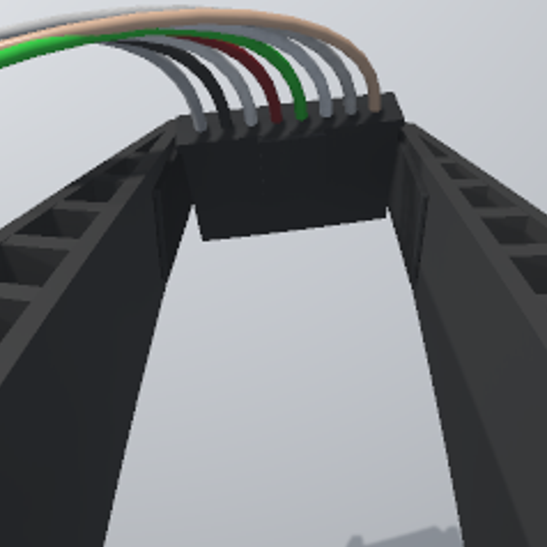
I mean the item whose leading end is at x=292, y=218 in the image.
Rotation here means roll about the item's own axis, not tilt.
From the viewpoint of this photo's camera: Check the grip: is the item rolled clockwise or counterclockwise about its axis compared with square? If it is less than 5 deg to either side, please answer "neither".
counterclockwise
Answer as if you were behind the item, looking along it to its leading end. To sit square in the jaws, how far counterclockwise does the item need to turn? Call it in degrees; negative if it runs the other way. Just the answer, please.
-8.6
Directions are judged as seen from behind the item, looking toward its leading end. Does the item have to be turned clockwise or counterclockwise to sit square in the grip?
clockwise
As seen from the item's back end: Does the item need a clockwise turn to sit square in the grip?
yes
